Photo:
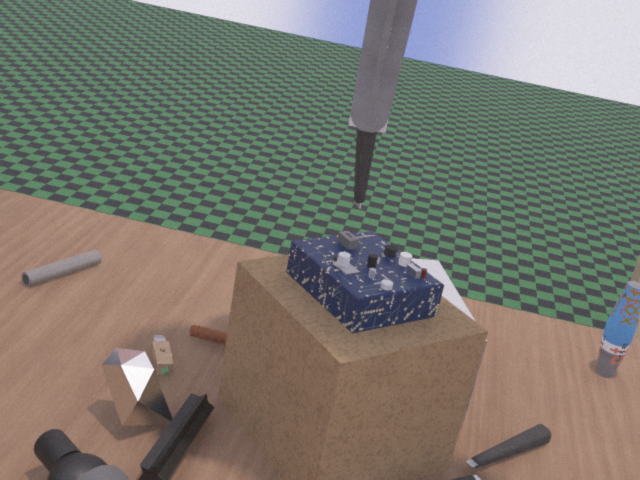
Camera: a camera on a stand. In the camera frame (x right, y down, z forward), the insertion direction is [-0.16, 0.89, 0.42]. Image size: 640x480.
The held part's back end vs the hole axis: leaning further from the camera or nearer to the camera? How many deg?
18° nearer
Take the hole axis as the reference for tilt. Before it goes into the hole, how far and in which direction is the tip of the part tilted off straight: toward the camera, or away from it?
18° away from the camera
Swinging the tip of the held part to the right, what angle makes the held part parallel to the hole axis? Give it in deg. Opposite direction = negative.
-4
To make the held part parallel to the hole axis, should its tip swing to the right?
No
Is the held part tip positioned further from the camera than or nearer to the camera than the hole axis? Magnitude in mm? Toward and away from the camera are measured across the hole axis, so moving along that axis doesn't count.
12 mm further
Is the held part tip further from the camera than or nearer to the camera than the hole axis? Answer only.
Further
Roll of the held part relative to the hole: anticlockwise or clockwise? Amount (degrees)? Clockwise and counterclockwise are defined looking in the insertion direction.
Unclear from this view: somewhere between 38° clockwise and 9° anticlockwise. I'd look again from closer, or from another side.
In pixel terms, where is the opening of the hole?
(349, 235)
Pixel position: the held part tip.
(358, 206)
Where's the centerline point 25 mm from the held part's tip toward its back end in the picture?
(362, 172)
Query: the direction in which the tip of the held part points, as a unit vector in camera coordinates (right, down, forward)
[-0.05, 0.74, 0.68]
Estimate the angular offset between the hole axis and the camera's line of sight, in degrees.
66
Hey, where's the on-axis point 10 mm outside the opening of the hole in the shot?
(352, 219)
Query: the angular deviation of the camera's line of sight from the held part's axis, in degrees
50
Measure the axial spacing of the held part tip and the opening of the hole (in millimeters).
14
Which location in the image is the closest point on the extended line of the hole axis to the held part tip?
(353, 213)
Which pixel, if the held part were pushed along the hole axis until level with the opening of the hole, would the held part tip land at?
(354, 227)
